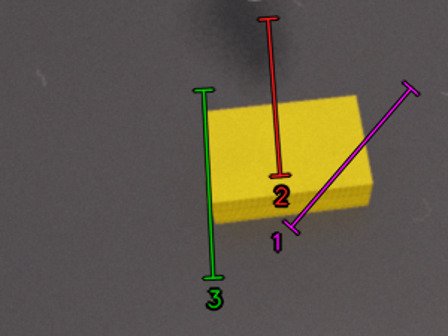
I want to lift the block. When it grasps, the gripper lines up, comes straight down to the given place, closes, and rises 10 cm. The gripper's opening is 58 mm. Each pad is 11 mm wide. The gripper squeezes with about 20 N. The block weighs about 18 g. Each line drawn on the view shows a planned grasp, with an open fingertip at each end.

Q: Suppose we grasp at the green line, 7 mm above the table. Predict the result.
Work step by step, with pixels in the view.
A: Open fingertips: (203, 90) and (213, 278)
Way in: clear.
The fingers overlap it by 9 mm from their tips.
Width at the pads: 27 mm
Once gripped, the pads press on it head-on.
Weight: about 18 g
Center of mass: (286, 158), 21 mm horizontally from the middle of where it's gripped
The pads can hold that.
Answer: It's held firmly, and lifts cleanly.
